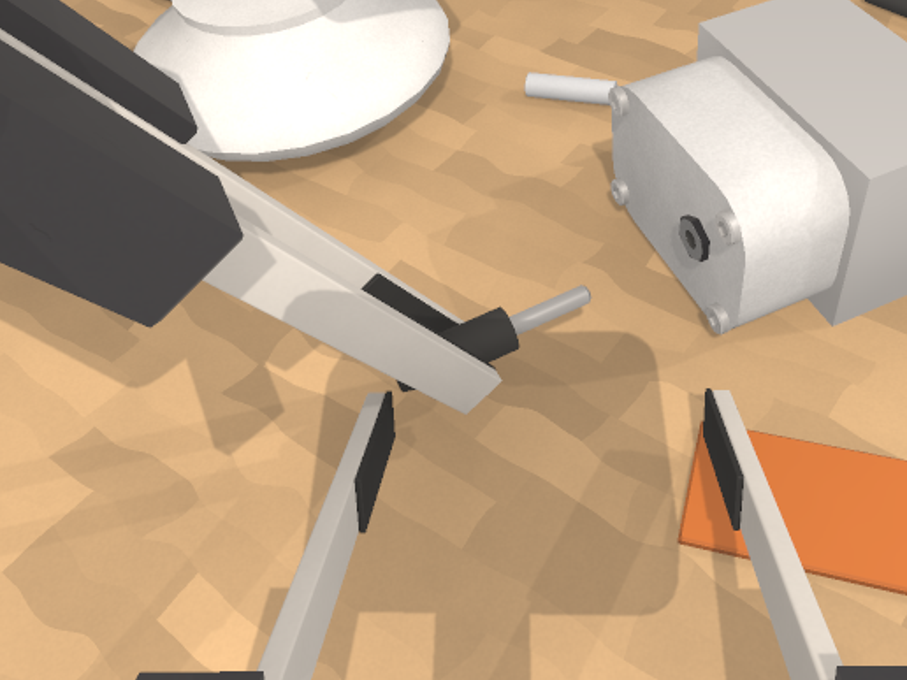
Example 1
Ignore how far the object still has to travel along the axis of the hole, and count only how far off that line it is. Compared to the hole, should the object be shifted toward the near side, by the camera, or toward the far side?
Toward the near side, 3 mm.

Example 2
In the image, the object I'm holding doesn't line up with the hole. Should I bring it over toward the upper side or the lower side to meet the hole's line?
upper

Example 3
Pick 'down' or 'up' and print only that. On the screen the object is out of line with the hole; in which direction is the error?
down

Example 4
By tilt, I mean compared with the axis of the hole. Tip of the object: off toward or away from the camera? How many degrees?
Away, 3°

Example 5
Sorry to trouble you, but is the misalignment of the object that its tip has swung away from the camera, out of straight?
Yes

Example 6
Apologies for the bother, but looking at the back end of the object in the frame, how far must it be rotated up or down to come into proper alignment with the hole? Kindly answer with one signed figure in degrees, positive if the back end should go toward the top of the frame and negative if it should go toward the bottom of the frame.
+3°

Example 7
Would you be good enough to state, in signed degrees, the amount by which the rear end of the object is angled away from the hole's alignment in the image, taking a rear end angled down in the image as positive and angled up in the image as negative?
+3°

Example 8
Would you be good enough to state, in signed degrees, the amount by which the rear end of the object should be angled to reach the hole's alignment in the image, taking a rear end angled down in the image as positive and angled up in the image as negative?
-3°
